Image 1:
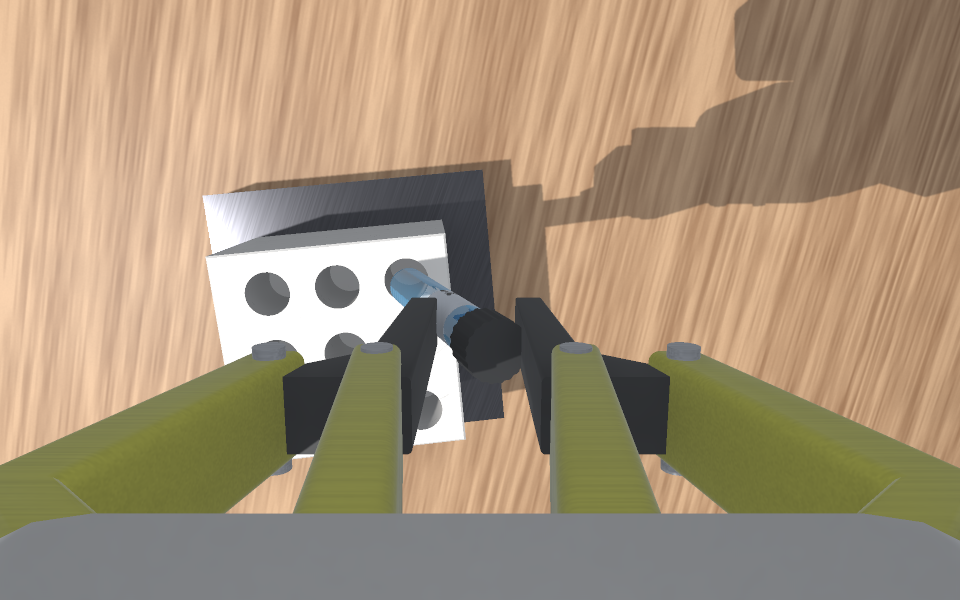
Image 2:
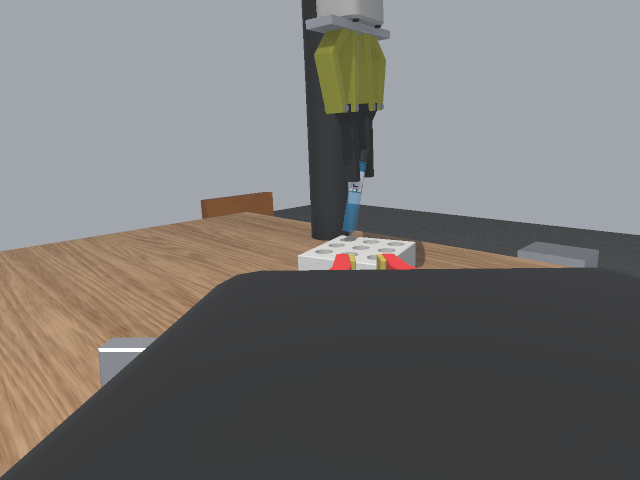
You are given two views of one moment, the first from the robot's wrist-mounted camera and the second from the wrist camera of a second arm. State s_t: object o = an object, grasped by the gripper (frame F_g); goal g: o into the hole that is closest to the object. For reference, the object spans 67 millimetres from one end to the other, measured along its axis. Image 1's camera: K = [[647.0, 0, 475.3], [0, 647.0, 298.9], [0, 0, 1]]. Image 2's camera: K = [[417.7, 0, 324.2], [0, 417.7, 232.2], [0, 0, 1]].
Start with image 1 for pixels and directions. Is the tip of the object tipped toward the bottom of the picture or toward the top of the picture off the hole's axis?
up
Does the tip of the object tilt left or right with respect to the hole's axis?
left
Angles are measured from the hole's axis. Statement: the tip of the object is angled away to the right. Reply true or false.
false
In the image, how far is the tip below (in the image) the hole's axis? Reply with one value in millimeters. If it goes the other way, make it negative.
0.5
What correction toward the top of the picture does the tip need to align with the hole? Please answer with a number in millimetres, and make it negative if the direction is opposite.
0.5
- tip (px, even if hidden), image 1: x=407, y=285
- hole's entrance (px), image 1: x=406, y=280
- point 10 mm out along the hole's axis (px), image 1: x=405, y=285
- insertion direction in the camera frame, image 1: [-0.07, -0.19, 0.98]
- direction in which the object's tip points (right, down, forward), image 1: [-0.36, -0.21, 0.91]
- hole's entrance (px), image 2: x=347, y=239
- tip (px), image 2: x=348, y=231
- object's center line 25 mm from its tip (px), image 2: x=353, y=201
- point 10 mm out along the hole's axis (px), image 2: x=347, y=227
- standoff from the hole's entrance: 6.5 mm
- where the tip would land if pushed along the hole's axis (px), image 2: x=348, y=239
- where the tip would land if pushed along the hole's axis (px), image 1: x=408, y=281
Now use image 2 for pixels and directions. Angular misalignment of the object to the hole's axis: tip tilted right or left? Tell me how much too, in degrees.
10.2° left
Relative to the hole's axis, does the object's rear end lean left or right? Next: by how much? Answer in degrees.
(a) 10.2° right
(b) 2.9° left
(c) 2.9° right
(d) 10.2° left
a
